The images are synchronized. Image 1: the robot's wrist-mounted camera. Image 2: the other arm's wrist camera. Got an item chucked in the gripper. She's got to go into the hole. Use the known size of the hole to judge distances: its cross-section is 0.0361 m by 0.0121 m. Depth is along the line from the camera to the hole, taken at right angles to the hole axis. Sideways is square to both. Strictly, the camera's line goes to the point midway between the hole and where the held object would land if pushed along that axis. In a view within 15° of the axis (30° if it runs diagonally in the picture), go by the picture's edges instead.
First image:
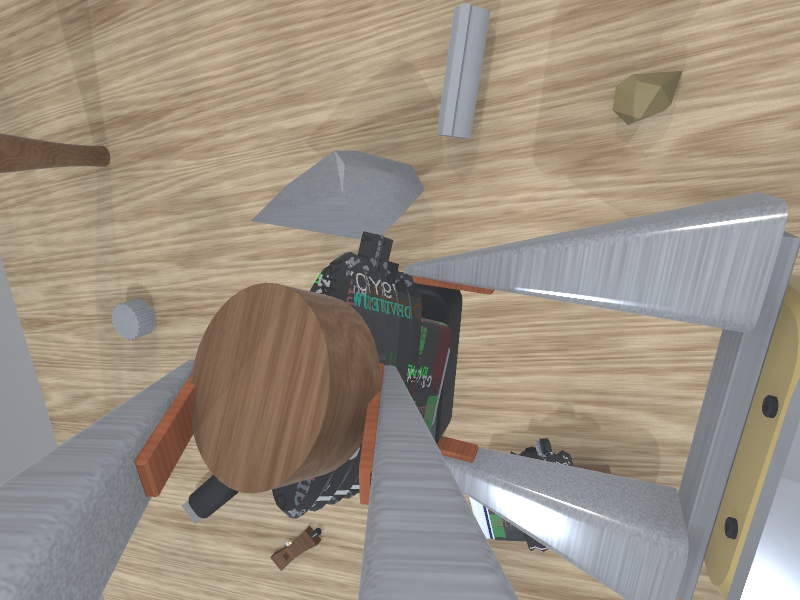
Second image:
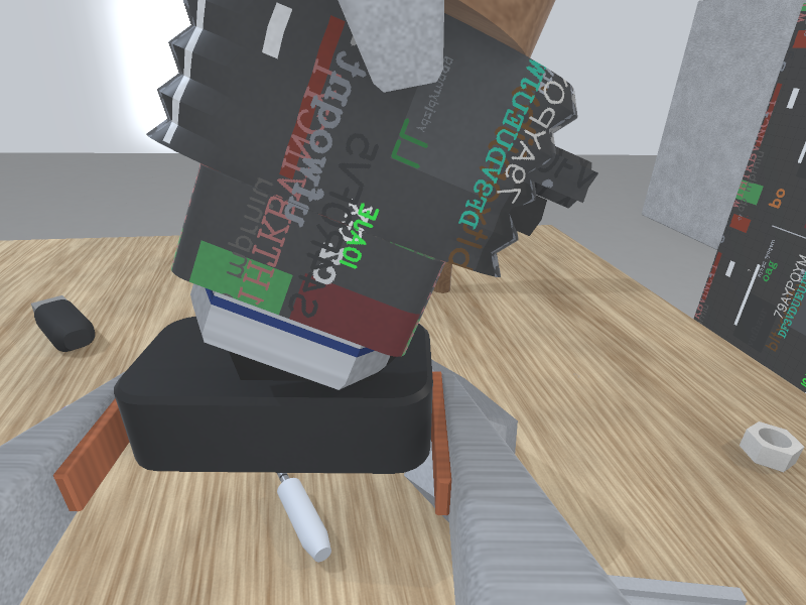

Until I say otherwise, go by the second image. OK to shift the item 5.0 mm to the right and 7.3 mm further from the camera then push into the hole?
Not yet. Swing the item's rear end 24 deg to the left and 4 deg nearer to the camera, pivoting on its leading end. Then make that move, and slide it straight in.
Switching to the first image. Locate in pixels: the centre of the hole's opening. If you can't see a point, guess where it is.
(408, 357)
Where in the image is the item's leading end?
(425, 381)
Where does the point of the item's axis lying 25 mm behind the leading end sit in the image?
(382, 382)
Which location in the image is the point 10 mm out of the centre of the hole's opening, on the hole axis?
(396, 369)
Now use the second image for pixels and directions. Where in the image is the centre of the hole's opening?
(311, 361)
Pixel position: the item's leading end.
(280, 351)
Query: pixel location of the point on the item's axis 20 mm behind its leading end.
(321, 239)
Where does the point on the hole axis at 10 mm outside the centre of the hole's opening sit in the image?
(307, 313)
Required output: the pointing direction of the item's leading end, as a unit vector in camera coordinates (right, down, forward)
[-0.38, 0.88, 0.27]
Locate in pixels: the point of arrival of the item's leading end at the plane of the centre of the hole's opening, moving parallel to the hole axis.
(285, 388)
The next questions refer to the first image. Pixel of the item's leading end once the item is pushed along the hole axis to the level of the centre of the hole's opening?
(432, 371)
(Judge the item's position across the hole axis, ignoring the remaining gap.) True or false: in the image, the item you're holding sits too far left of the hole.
False
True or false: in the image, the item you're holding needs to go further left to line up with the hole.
True
